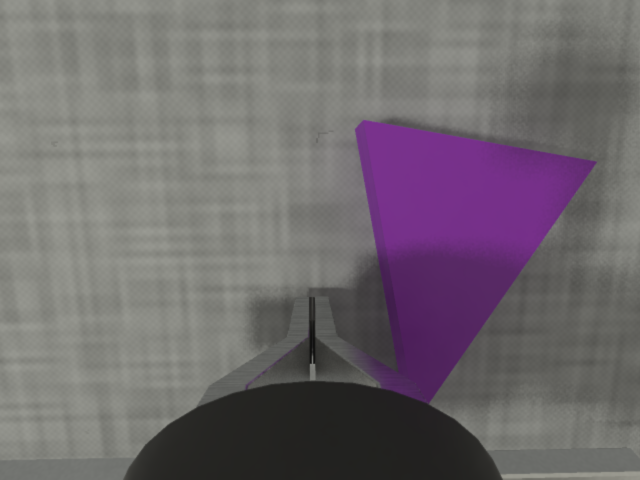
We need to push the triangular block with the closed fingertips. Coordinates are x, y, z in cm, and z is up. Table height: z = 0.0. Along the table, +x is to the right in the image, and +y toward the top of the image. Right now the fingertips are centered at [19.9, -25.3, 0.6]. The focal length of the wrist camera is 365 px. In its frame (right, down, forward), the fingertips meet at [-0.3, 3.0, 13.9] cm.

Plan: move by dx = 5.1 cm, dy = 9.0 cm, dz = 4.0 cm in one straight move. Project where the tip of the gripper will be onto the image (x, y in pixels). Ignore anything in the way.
[527, 16]

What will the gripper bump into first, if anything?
The triangular block
